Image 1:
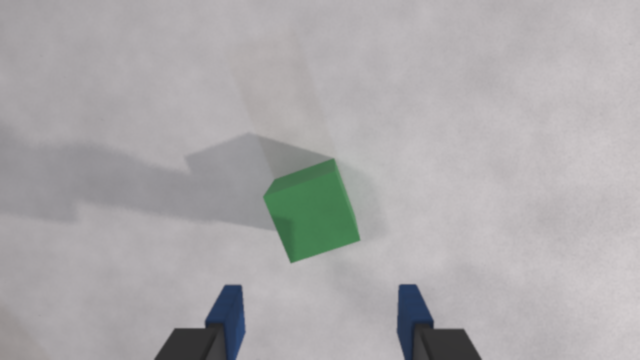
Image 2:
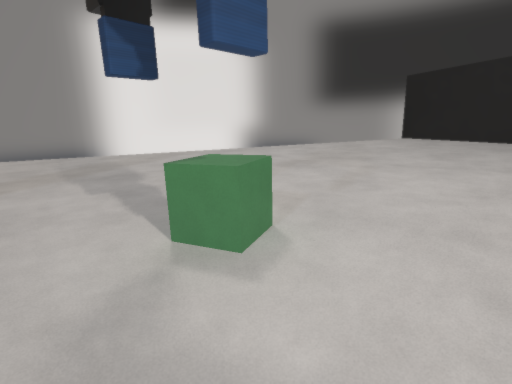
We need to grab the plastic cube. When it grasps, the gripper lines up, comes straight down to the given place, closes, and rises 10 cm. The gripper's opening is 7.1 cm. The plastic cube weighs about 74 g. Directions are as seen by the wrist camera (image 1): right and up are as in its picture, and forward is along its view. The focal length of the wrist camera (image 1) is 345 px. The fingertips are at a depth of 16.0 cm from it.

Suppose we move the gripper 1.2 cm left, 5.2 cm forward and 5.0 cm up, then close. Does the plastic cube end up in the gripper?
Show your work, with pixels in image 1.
Open fingertips: (244, 196) and (359, 194)
Their height above the table: 2.5 cm
Way in: clear.
The fingers overlap it by 1.8 cm from their tips.
Width at the pads: 4.9 cm
Once gripped, the pads press on it about 5° from head-on.
Weight: about 74 g
Center of mass: (313, 207), 1.0 cm horizontally from the middle of where it's gripped
The pads can hold that.
Answer: Yes
